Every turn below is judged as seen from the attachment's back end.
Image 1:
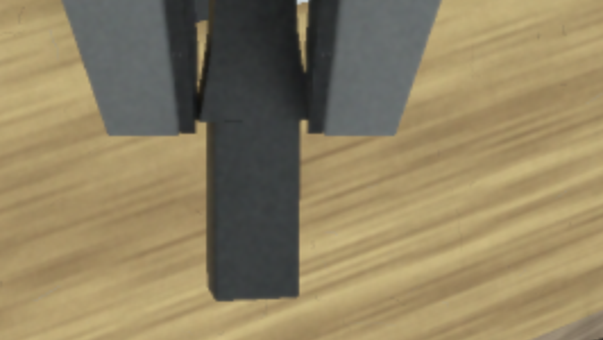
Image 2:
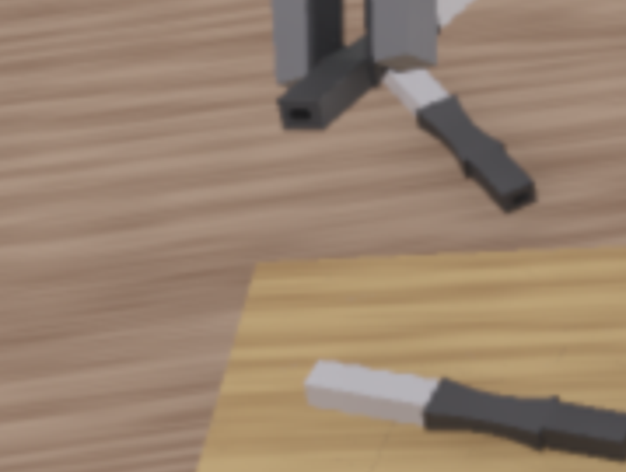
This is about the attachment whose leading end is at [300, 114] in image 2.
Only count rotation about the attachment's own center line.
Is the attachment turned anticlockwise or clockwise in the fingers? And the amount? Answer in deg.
anticlockwise, 11°

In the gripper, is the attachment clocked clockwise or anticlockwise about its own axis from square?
anticlockwise

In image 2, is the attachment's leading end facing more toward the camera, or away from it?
toward
